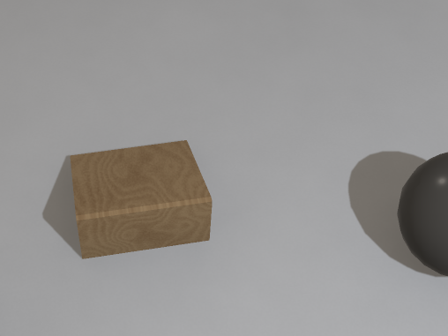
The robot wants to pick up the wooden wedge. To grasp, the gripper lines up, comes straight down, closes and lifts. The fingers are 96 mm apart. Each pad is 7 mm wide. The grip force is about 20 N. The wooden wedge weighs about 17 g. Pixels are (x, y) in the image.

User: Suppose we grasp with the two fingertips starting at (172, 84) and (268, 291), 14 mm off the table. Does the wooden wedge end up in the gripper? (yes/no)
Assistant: no
